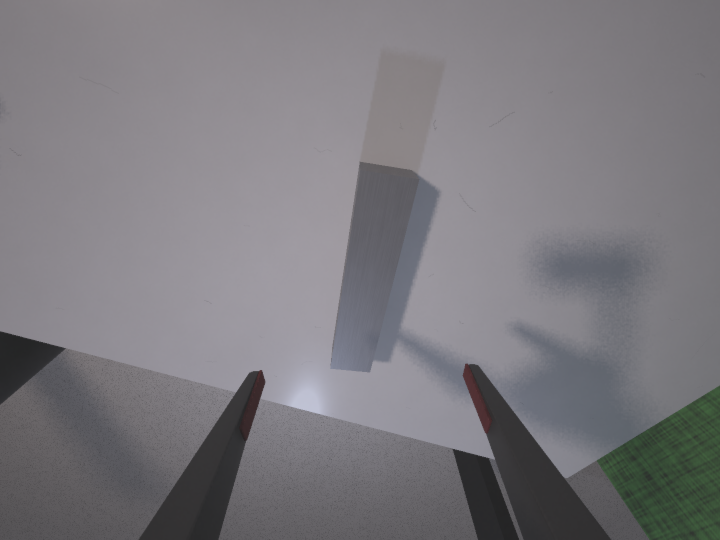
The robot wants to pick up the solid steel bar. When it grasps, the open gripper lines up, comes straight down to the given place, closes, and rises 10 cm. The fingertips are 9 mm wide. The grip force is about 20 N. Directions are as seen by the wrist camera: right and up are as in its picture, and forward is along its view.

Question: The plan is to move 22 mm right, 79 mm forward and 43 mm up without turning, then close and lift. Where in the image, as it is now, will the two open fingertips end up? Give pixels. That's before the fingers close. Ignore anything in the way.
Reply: (328, 280) and (454, 276)

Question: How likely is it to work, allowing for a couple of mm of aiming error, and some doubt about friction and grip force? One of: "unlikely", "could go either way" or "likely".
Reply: likely

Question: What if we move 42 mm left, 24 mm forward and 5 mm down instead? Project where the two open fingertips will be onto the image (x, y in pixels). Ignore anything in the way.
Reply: (203, 369) and (373, 364)

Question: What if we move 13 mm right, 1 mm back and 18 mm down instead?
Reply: (292, 414) and (492, 407)

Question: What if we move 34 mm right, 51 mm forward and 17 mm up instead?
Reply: (342, 320) and (488, 316)

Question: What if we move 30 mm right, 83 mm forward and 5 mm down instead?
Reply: (339, 342) and (463, 338)
